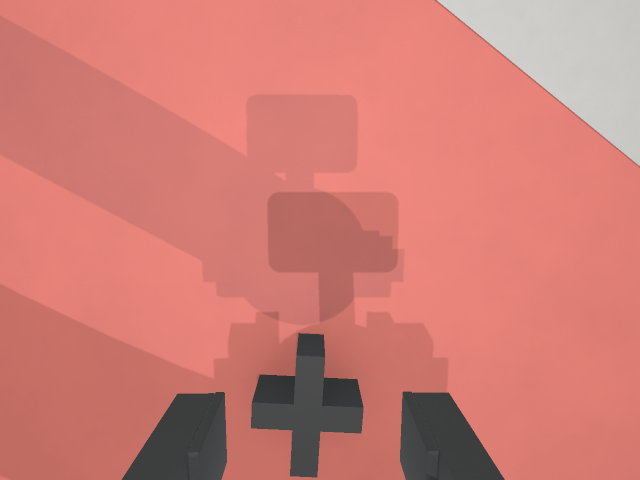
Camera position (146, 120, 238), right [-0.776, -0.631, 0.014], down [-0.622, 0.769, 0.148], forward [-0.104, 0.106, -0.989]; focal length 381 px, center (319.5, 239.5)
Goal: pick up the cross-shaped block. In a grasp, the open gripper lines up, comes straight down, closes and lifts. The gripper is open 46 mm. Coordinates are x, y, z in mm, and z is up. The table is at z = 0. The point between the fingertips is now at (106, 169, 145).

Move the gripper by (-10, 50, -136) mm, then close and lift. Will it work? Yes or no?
No
